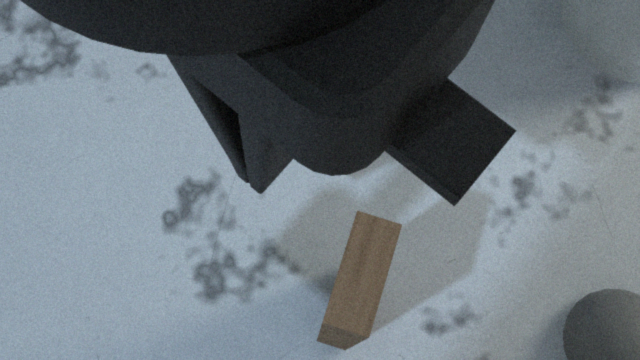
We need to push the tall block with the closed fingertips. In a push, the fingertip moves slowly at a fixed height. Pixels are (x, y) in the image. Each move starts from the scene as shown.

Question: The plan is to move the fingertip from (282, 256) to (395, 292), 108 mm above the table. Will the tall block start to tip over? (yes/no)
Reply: yes

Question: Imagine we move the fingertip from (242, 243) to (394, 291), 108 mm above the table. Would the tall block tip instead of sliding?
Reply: Yes.
